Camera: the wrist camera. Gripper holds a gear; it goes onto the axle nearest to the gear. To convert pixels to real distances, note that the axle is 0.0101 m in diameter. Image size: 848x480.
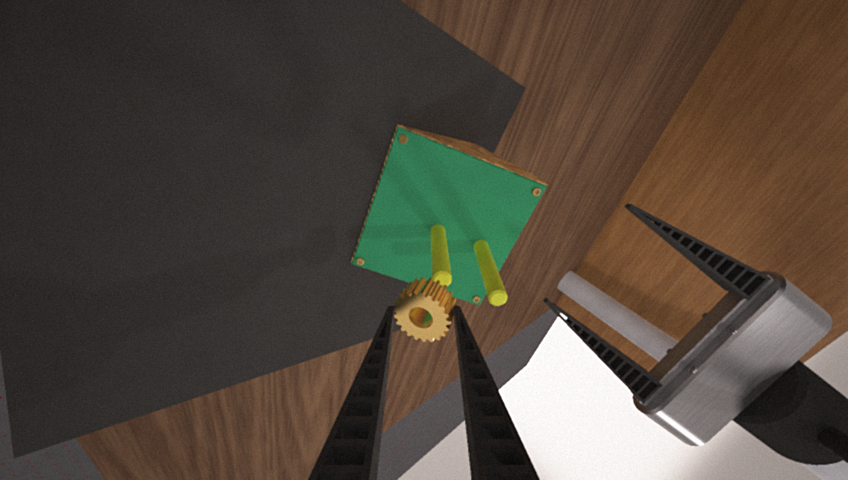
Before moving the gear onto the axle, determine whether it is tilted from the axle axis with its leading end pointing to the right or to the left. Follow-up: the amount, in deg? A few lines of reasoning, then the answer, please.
Leading end at [429, 301]
10 mm back along its center line: [422, 313]
If it were straight, that would be at [430, 314]
The difference has a component of 7.1 px to the left
At about 2.21 px/mm, that's 7.1 / 2.21 = 3.2 mm
Its back end leans asin(3.2 / 10) = 19° that way, so its leading end points to the right
=> Right, 19°

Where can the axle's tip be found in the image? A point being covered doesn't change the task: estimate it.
[442, 280]

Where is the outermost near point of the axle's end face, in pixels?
[441, 274]

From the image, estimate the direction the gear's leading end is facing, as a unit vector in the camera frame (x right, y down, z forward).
[0.32, -0.41, 0.85]

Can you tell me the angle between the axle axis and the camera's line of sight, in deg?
33°

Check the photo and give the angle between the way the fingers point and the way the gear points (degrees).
19°

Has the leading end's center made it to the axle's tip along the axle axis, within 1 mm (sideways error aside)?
No

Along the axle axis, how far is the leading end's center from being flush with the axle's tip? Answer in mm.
16.2 mm

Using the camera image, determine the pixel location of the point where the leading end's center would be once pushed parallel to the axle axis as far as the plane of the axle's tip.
[429, 282]
